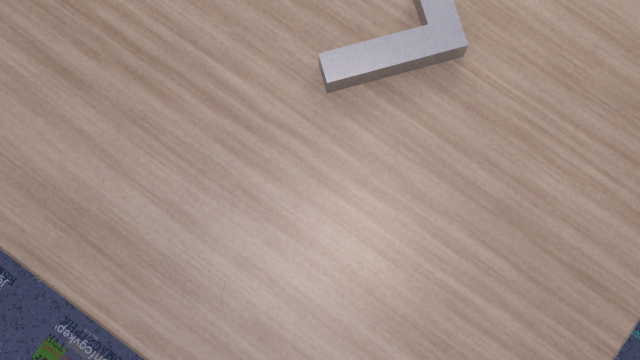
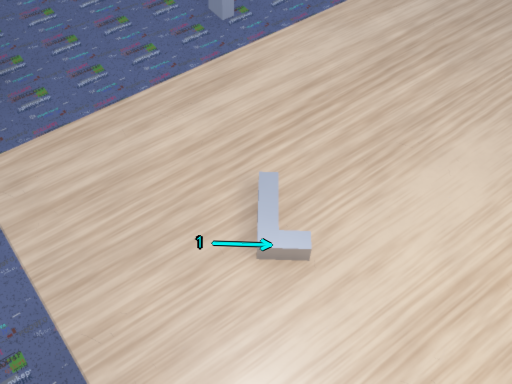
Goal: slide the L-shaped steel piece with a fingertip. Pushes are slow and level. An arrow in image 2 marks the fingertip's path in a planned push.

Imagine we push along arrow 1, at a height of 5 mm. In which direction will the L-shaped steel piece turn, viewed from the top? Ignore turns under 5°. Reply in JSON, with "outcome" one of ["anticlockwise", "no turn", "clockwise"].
{"outcome": "anticlockwise"}
